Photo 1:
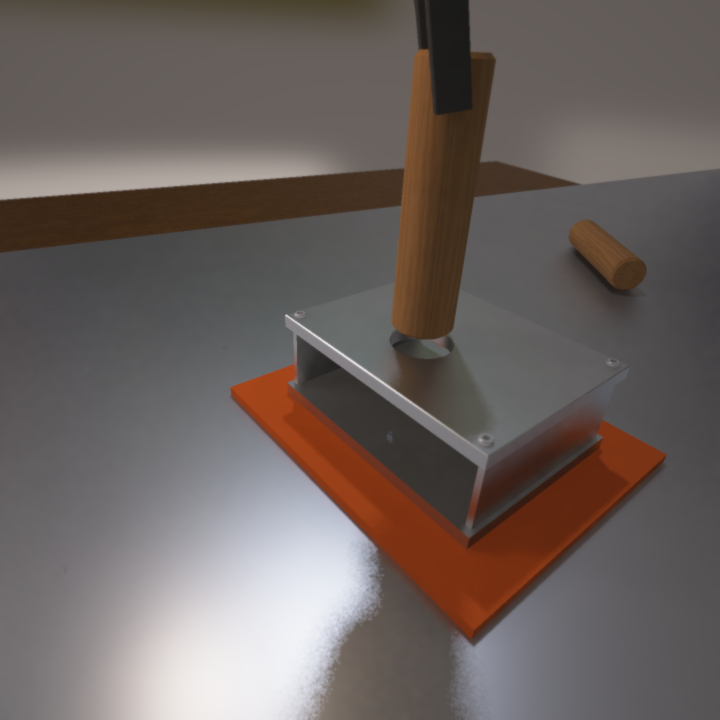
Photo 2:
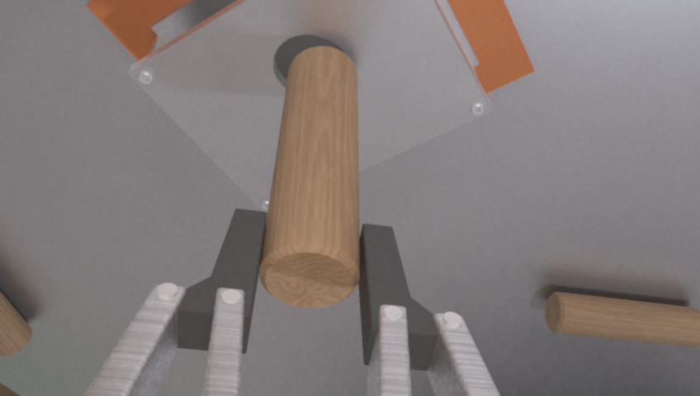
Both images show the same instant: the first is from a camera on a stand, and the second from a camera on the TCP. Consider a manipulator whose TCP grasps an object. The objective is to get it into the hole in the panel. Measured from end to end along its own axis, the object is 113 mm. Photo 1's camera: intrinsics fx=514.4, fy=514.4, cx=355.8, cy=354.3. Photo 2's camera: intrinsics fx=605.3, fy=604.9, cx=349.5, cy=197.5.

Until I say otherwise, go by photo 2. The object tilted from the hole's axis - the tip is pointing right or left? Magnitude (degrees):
0°
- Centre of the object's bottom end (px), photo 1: (421, 326)
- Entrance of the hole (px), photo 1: (421, 342)
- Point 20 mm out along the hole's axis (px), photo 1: (426, 303)
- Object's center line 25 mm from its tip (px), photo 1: (427, 277)
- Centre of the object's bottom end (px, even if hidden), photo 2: (323, 74)
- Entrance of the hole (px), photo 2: (308, 66)
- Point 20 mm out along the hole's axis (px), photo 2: (305, 92)
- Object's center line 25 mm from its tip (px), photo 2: (320, 108)
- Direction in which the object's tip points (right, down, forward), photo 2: [0.00, -0.68, 0.73]
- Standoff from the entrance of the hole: 4.7 mm
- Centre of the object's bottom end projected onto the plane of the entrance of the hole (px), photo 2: (323, 69)
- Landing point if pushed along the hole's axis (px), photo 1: (420, 335)
